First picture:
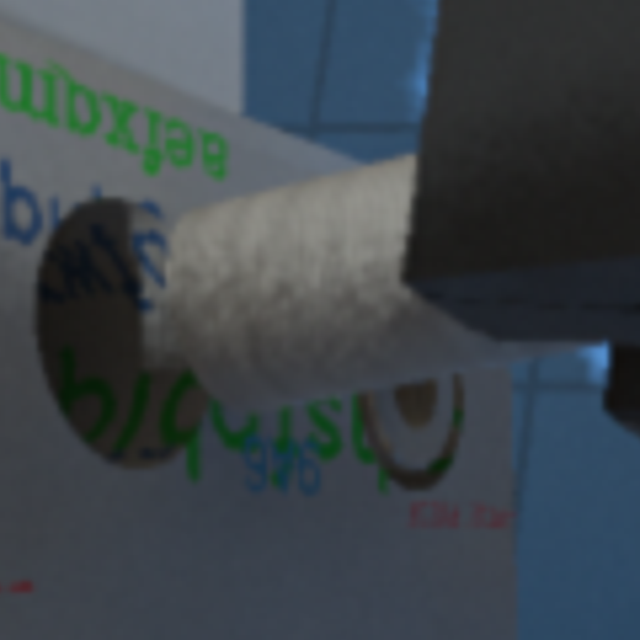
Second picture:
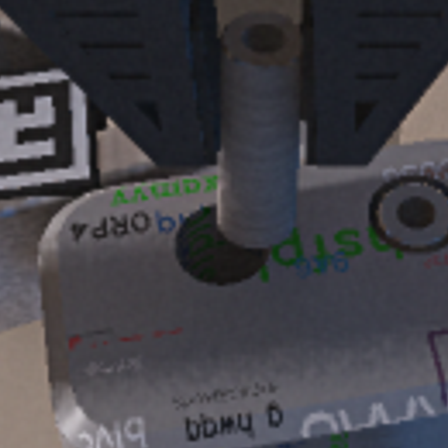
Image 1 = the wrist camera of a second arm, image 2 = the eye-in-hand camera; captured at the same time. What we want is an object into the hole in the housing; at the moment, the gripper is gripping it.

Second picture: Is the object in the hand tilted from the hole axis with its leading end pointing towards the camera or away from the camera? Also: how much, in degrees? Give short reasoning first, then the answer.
Leading end at (256, 218)
20 mm back along its center line: (263, 70)
If it were straight, that would be at (251, 89)
The difference has a component of 19.7 px away from the camera
At about 8.72 px/mm, that's 19.7 / 8.72 = 2.3 mm
Its tail end leans asin(2.3 / 20) = 7° that way, so its leading end points towards the camera
Final answer: Towards, 7 degrees
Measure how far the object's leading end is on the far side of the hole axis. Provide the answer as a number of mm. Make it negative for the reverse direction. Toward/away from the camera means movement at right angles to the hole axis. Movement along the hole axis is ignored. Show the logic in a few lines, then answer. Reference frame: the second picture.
The second picture: leading end at (256, 218), hole at (223, 243)
The first picture: leading end at (228, 311), hole at (130, 335)
Let g be the gap along the axis, d the offset away from the second picture's camera, and s the offset to the right in the second picture
s ≈ 3.4 mm
In the second picture it looks 2.2 mm out along the axis: 0.55 g + 0.83 d - 0.02 s = 2.2
In the first picture it looks 3.6 mm out along the axis: 0.78 g + 0.19 d + 0.6 s = 3.6
Solving: g = 1.6 mm, d = 1.7 mm
Final answer: +1.7
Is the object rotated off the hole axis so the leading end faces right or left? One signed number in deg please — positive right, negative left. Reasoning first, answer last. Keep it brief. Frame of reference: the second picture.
Leading end at (256, 218)
20 mm back along its center line: (263, 70)
If it were straight, that would be at (251, 89)
The difference has a component of 12.3 px right
At about 11.35 px/mm, that's 12.3 / 11.35 = 1.1 mm
Its tail end leans asin(1.1 / 20) = 3° that way, so its leading end points left
Final answer: -3
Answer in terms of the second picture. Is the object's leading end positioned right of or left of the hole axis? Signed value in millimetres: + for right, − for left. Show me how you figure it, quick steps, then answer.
Leading end at (256, 218), hole at (223, 243)
Gap along the axis ≈ 1.7 mm
Pushed straight in, it lands at (256, 228)
Its miss has a component of 34.4 px right
Scale that way ≈ 10.2 px/mm
Offset = 34.4 / 10.2 = 3.4 mm
Final answer: +3.4
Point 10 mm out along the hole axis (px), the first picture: (370, 309)
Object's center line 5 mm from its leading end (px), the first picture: (346, 285)
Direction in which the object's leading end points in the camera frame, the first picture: [-0.93, 0.11, 0.36]
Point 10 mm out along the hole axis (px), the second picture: (219, 183)
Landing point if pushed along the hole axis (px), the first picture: (191, 315)
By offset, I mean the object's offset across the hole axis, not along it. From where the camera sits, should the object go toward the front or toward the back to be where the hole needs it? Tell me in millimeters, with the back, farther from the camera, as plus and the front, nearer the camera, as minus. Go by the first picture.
-3.7 mm
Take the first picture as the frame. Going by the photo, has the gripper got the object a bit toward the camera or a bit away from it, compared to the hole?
A bit away from the camera, 3.7 mm.
